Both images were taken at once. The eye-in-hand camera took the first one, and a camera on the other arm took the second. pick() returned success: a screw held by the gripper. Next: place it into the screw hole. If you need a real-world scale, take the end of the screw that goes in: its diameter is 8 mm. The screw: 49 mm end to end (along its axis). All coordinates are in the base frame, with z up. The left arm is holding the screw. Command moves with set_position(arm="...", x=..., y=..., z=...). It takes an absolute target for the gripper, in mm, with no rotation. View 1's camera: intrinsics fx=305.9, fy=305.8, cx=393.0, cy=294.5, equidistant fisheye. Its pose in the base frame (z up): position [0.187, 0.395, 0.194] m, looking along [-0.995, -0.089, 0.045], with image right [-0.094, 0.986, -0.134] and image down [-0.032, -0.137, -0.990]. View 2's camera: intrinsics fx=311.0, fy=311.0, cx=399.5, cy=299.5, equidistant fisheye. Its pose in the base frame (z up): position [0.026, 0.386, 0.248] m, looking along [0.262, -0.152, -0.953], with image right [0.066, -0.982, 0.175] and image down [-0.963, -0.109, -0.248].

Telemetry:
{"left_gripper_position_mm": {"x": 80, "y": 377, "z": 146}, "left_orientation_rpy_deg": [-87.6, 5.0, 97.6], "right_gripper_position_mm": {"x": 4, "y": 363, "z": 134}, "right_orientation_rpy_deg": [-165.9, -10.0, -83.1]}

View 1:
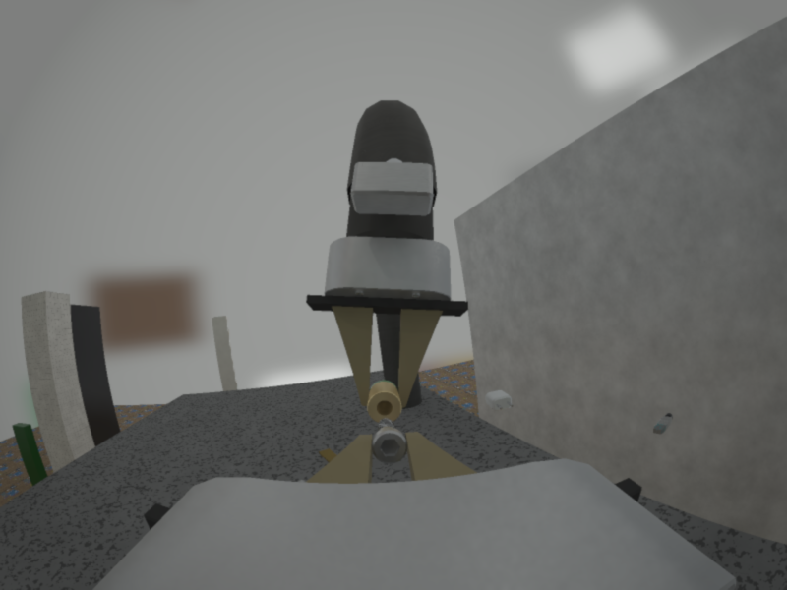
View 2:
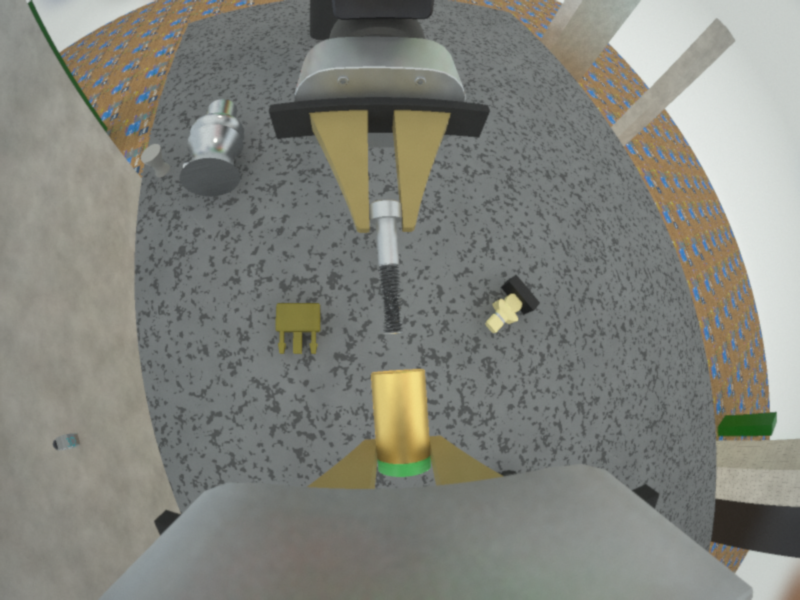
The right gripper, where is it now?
{"x": 4, "y": 363, "z": 134}
